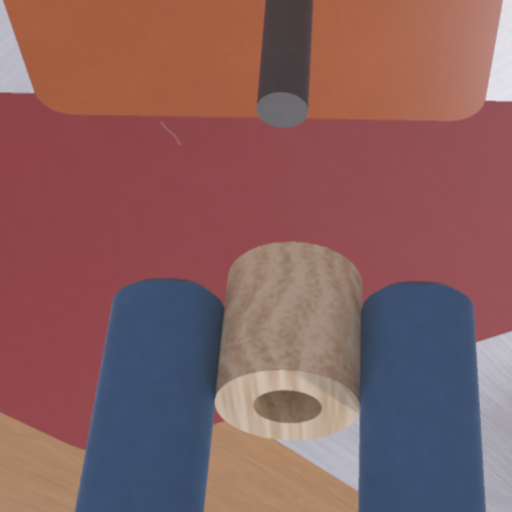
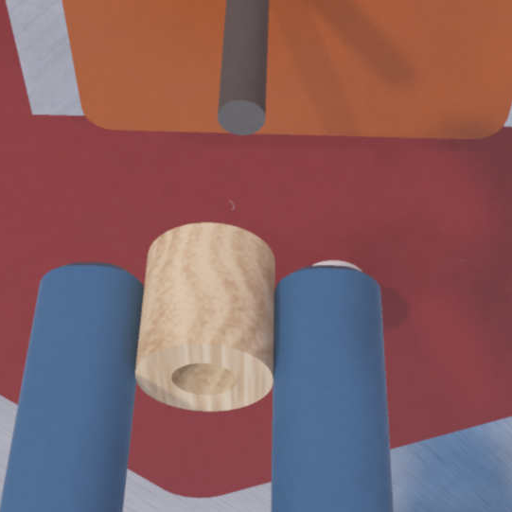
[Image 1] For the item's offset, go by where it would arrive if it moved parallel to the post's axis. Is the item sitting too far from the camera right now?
Yes

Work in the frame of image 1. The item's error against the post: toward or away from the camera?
Away

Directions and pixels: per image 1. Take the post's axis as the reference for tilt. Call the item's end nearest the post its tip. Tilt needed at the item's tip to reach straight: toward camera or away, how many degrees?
Toward, 2°

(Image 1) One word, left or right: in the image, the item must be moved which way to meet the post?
left
